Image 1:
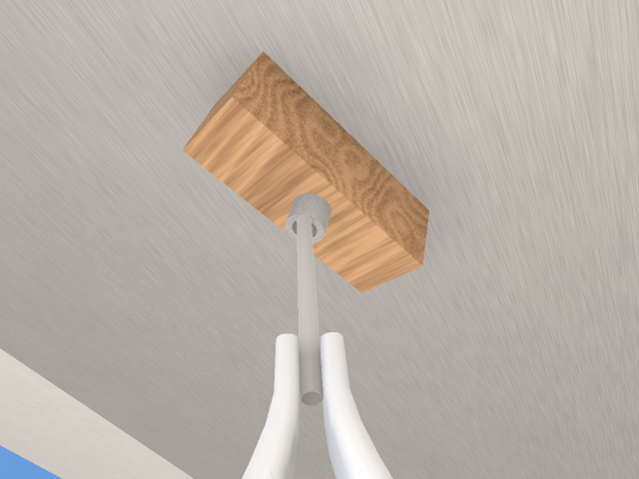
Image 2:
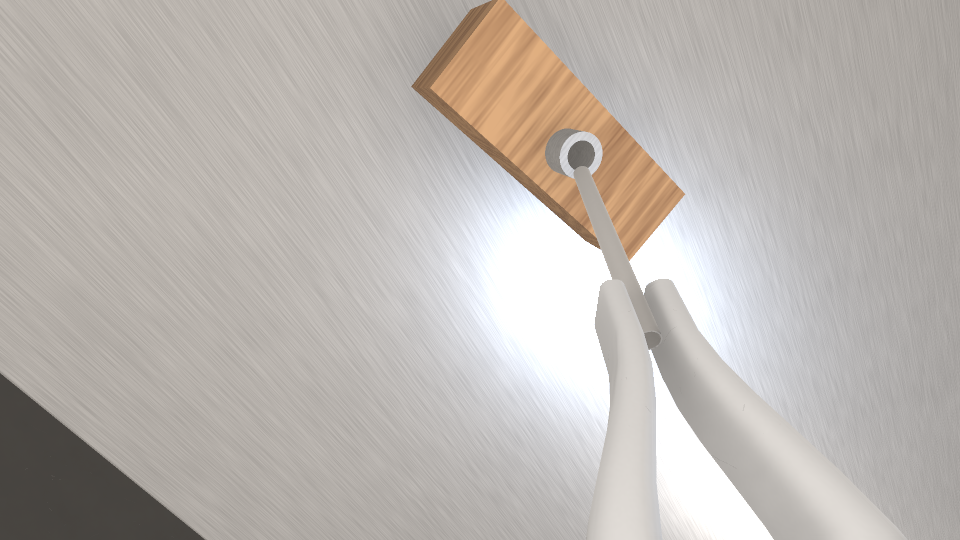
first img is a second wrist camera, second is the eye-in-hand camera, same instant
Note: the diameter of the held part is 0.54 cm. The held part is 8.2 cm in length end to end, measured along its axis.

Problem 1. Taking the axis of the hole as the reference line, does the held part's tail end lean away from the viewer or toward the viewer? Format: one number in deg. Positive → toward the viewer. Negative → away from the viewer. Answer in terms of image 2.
10
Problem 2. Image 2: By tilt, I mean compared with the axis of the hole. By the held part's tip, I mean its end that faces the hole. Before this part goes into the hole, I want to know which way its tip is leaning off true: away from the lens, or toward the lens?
Away from the lens
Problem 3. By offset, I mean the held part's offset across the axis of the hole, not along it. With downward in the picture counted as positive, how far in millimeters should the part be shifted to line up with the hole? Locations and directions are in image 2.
-5.4 mm
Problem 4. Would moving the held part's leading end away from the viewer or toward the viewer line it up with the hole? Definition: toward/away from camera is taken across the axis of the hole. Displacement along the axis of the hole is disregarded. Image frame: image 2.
Toward
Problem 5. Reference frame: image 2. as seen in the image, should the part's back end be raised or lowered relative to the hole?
it should be raised.
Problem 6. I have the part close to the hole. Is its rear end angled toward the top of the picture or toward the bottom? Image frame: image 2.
Bottom
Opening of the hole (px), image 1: (304,229)
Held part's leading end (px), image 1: (304,220)
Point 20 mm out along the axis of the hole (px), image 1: (290,268)
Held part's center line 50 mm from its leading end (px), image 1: (307,308)
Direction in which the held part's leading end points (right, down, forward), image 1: [-0.05, -0.53, 0.85]
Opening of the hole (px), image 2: (581,155)
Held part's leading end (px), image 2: (581,173)
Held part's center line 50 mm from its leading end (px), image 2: (615,256)
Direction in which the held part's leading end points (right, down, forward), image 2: [-0.02, -0.57, 0.82]
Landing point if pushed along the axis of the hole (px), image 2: (580,173)
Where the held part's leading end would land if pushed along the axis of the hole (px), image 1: (304,218)
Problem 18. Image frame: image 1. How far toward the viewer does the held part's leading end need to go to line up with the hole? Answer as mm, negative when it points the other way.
-5.5
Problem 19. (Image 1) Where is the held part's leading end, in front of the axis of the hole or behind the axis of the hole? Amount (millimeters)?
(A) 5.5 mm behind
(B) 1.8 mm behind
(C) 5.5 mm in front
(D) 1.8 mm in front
C
